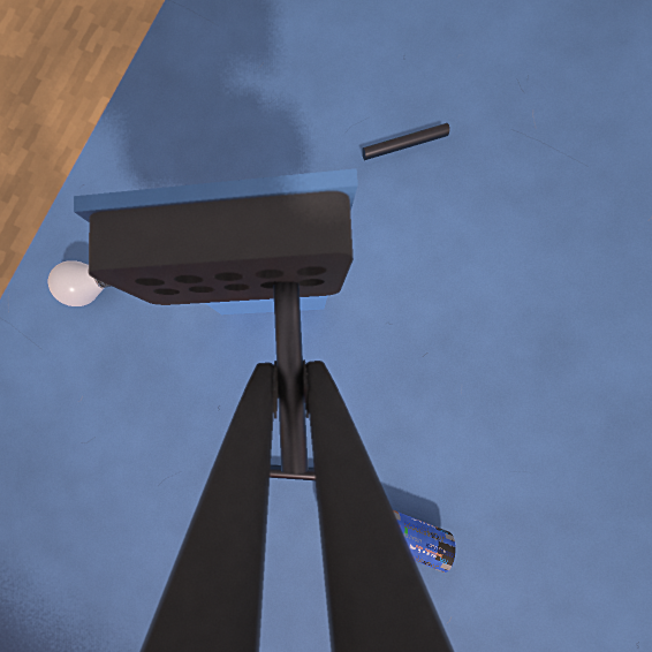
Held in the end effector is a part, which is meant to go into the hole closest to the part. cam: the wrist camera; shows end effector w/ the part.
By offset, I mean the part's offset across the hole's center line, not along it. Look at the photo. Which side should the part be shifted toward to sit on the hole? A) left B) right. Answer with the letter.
A
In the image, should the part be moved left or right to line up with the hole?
Left
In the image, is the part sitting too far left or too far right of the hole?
Right
